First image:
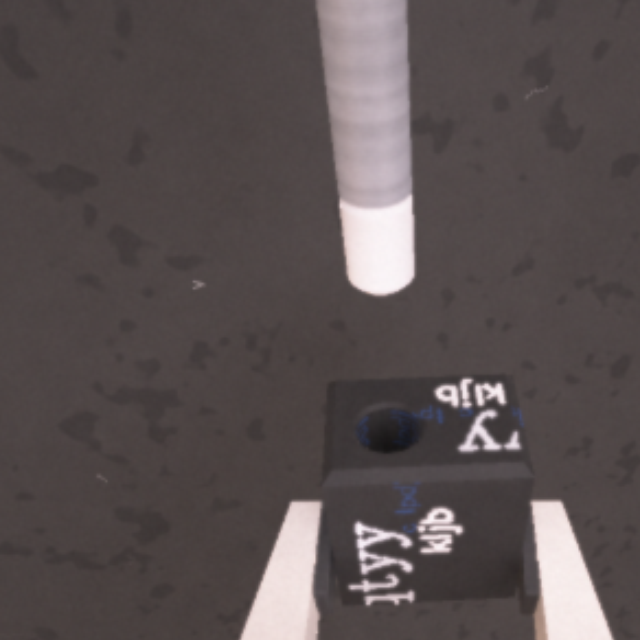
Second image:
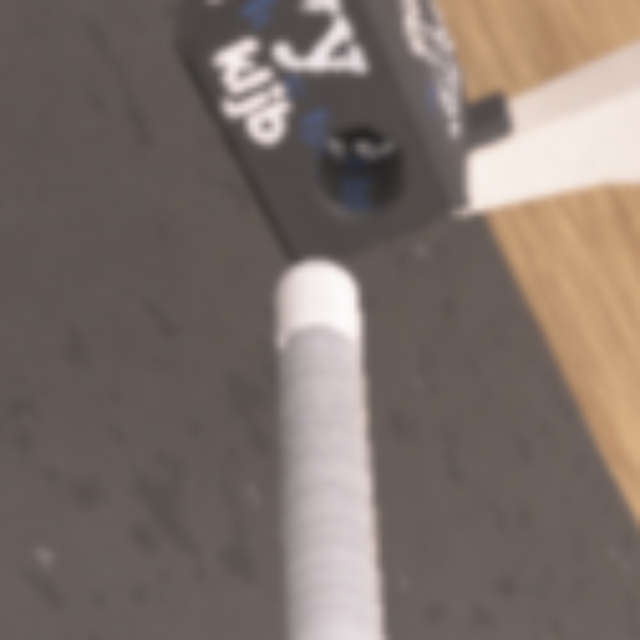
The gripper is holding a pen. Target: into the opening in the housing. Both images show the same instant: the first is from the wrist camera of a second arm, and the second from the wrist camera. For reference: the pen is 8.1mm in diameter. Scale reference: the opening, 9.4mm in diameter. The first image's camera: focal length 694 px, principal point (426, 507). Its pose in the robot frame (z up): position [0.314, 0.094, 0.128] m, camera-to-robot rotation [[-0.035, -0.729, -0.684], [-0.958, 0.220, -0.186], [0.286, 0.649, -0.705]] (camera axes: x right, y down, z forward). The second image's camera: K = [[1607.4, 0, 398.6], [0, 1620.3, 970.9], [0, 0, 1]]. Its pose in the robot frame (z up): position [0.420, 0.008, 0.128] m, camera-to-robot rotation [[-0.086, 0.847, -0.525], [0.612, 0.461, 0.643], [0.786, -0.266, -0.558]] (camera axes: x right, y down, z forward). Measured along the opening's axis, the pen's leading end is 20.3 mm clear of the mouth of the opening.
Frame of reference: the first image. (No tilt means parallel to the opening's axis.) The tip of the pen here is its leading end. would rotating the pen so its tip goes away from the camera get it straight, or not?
no
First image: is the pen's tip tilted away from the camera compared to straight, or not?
yes
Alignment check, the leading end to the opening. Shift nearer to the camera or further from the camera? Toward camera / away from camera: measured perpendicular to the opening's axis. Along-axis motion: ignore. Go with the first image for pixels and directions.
nearer
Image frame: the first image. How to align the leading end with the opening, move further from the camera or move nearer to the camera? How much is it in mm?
5 mm nearer
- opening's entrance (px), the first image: (388, 426)
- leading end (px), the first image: (381, 279)
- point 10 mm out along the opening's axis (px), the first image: (385, 369)
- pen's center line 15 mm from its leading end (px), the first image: (372, 157)
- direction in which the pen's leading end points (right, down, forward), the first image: [0.01, 0.61, 0.80]
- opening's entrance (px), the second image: (358, 174)
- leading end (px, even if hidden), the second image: (316, 295)
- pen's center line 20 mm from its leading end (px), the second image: (322, 412)
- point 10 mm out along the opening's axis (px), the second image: (357, 224)
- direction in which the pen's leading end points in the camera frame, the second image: [-0.06, -0.80, 0.59]
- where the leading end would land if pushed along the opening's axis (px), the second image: (321, 189)
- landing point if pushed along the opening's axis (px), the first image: (389, 405)
